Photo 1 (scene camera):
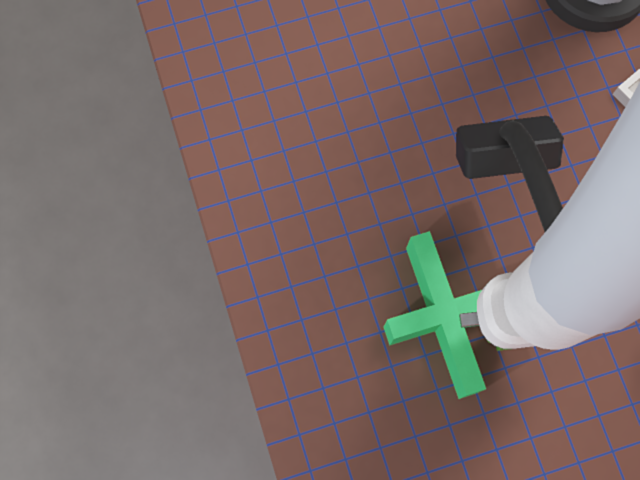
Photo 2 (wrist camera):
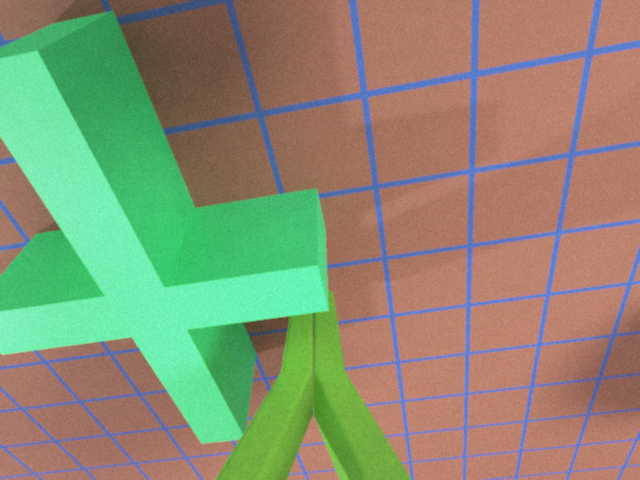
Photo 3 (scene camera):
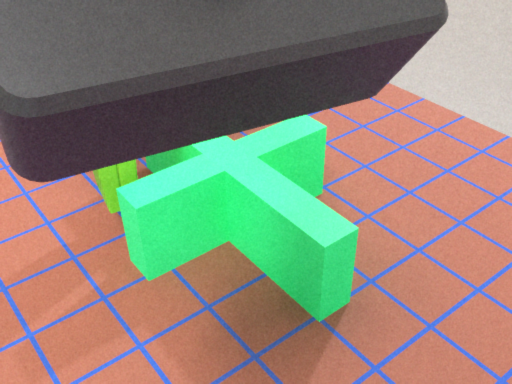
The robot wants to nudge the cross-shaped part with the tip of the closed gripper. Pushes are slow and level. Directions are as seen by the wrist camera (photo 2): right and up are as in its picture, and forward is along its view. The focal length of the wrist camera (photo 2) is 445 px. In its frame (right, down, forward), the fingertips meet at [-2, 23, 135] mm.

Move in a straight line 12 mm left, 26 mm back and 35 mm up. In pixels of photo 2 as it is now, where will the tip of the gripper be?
[263, 193]

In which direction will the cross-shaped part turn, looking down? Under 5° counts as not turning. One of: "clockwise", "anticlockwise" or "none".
anticlockwise
